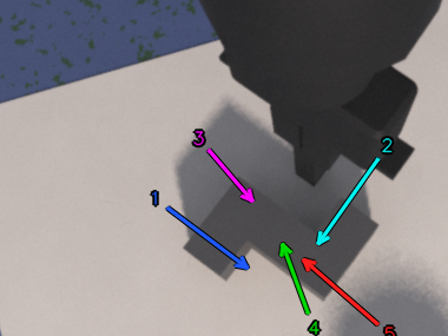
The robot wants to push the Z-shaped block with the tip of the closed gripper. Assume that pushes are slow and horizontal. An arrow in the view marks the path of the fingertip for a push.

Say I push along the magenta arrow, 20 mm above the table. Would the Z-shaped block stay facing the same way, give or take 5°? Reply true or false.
true
